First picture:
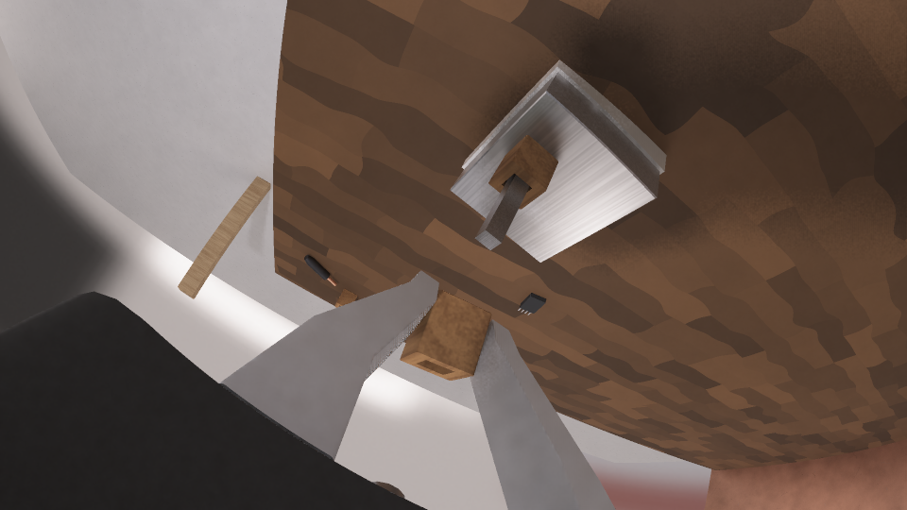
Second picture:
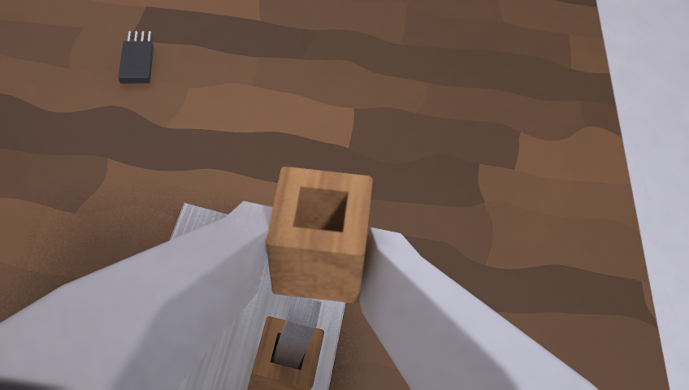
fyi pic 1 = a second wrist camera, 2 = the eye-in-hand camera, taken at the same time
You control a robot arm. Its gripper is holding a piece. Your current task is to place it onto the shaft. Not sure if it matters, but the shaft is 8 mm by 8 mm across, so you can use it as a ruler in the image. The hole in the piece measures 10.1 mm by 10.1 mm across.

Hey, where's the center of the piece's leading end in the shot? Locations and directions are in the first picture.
[454, 308]
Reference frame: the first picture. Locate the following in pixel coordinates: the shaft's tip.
[487, 240]
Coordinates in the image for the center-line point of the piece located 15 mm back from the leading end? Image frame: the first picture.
[441, 349]
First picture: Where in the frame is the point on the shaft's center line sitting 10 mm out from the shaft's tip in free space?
[477, 259]
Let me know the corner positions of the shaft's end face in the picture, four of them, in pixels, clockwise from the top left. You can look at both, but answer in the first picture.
[474, 238], [485, 230], [501, 242], [490, 250]
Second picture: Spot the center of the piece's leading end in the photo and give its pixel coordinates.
[320, 261]
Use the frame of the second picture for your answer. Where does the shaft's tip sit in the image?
[304, 311]
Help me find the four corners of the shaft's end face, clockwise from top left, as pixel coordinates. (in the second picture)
[294, 295], [321, 302], [315, 328], [287, 321]
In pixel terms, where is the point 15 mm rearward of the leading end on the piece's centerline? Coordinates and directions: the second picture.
[321, 226]
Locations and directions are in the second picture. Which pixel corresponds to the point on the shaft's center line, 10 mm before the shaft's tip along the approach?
[310, 297]
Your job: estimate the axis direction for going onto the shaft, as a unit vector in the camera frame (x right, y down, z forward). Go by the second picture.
[-0.20, 0.52, 0.83]
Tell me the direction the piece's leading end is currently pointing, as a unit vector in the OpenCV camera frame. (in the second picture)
[-0.04, 0.57, 0.82]
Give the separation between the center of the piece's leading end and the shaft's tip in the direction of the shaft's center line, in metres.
0.0324
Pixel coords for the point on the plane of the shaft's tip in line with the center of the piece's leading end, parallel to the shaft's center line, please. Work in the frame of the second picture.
[300, 313]
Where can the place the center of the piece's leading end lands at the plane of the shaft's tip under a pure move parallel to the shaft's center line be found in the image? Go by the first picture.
[490, 241]
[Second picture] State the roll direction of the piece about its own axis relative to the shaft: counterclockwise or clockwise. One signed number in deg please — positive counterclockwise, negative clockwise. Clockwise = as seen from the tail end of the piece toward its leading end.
+4
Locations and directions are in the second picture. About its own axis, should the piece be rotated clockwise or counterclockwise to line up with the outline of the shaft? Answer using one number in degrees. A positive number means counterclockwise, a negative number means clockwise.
-4
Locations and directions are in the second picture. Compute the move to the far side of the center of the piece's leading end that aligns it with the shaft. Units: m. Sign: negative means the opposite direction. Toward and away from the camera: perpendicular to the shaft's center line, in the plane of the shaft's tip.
+0.0008
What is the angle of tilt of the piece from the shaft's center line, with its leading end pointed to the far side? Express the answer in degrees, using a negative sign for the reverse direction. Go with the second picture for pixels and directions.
0
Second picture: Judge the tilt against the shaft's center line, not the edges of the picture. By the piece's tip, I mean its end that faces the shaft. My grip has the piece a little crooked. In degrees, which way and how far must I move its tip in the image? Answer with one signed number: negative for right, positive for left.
10°
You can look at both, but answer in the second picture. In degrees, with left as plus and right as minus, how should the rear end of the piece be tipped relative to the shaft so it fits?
-10°
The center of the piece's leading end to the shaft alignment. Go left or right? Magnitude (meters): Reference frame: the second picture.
0.0009 m right
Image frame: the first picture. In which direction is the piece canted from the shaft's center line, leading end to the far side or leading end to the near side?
near side
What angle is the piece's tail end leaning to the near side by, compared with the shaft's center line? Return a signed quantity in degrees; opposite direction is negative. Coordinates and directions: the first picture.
-4
